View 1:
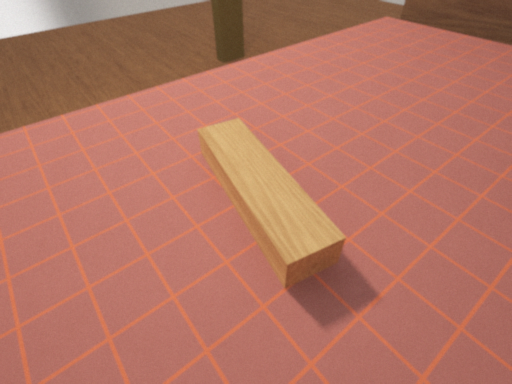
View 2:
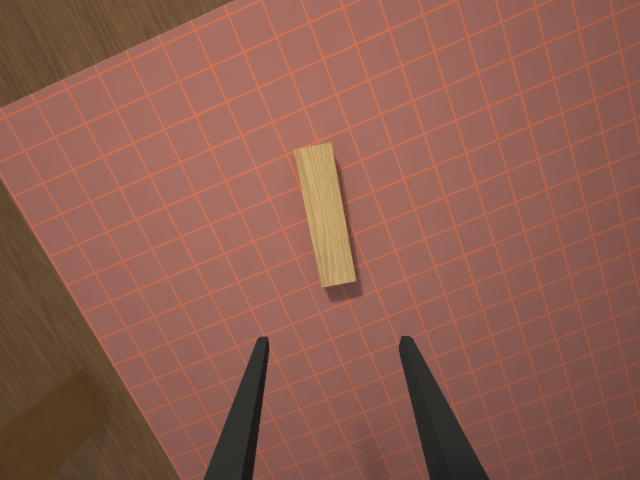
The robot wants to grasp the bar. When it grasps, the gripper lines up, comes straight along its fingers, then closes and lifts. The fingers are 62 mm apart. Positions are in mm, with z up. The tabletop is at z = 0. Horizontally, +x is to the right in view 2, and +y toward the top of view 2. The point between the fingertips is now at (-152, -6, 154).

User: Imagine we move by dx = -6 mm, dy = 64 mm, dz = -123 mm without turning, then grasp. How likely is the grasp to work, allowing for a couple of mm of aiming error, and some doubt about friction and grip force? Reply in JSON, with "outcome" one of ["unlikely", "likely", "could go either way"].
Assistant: {"outcome": "unlikely"}

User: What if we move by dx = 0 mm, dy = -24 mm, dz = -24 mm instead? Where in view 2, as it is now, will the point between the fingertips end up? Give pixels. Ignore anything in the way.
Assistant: (331, 358)

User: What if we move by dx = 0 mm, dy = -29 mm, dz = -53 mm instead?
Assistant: (328, 341)

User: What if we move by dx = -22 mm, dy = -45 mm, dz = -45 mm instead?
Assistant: (296, 369)

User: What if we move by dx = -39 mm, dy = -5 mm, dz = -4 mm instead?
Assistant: (254, 347)

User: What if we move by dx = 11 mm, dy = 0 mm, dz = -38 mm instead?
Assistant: (348, 308)

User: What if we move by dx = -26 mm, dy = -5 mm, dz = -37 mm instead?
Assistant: (286, 318)

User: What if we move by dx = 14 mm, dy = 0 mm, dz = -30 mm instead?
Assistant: (355, 314)

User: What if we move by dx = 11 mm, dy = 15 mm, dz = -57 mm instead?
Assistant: (345, 276)
